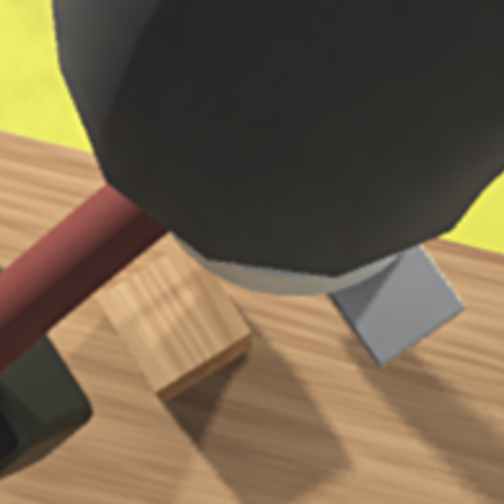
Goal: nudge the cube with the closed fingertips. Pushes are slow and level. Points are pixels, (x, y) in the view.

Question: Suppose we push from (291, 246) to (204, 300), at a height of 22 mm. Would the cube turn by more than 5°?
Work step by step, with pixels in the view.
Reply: In the view, it goes mostly left.
The center of mass is at (176, 323). Projected to the push's height, it's at (174, 318).
The push's line passes through the center of mass.
Pushing left, through the center of mass, slides it with almost no turn.
Answer: No
